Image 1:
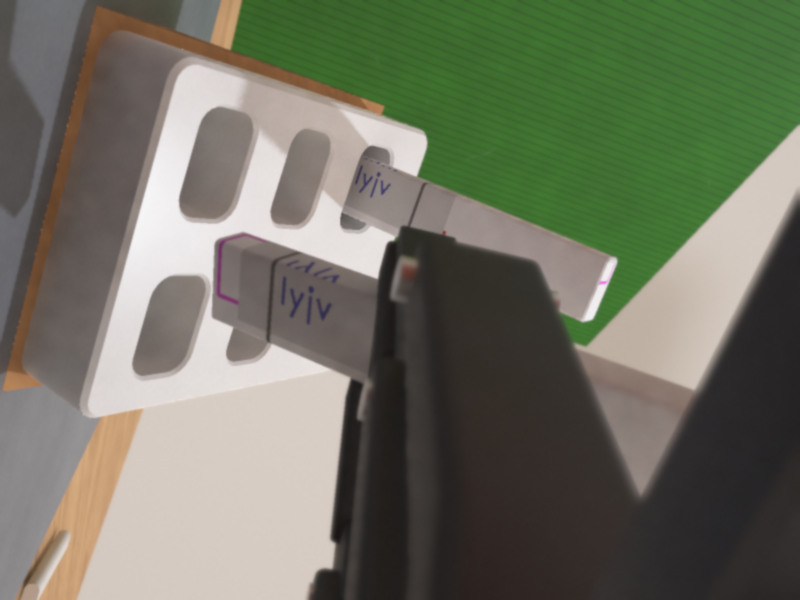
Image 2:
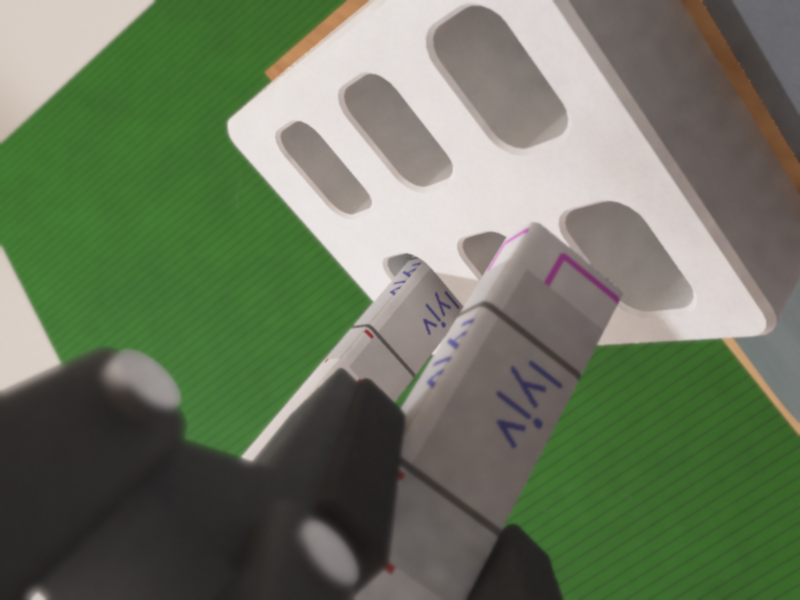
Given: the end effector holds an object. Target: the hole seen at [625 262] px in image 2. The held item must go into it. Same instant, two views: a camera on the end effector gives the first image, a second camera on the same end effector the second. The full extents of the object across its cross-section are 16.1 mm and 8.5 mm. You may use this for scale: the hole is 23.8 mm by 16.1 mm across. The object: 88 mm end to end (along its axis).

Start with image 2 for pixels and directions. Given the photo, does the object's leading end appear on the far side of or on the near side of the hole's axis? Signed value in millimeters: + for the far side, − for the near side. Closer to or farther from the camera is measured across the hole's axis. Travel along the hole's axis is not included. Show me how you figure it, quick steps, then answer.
Image 2: tip at [564, 264], hole at [625, 262]
Image 1: tip at [227, 274], hole at [219, 166]
Let g be the gap along the axis, d the offset away from image 2's camera, and s the offset to the right in image 2
s ≈ -7.3 mm
In image 2 it looks 4.5 mm out along the axis: 0.79 g + 0.61 d + 0.02 s = 4.5
In image 1 it looks 17.9 mm across the axis (down is positive): -0.68 d - 0.74 s = 17.9
Solving: g = 20.1 mm, d = -18.4 mm
Answer: -18.4
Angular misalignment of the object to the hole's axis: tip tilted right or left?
left
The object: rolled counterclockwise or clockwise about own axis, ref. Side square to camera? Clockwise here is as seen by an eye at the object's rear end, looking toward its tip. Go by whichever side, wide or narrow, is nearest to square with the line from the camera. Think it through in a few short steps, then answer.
Across its tip, its midline runs from [522, 229] to [606, 297]
Square to the camera, that would run from [515, 237] to [615, 291]
So it's rolled about 20° clockwise
Answer: clockwise
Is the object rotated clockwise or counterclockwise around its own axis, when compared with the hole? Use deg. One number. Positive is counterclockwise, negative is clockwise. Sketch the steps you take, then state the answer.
Across its tip, its midline runs from [522, 229] to [606, 297]
Matched to the hole, that would run from [529, 226] to [597, 300]
So it's rolled about 13° counterclockwise
Answer: 13
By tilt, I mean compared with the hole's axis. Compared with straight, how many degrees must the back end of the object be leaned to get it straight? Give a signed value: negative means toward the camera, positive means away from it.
-3°
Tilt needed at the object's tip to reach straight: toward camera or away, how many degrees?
Away, 3°
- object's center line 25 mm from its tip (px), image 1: [333, 316]
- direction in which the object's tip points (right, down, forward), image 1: [-0.84, -0.30, 0.46]
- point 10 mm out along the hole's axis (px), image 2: [597, 304]
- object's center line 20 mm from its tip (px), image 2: [497, 382]
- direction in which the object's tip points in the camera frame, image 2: [0.51, -0.76, 0.40]
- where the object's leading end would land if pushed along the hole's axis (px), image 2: [630, 172]
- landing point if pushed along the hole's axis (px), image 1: [155, 235]
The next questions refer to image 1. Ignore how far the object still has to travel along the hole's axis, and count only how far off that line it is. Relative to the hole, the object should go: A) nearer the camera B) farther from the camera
B
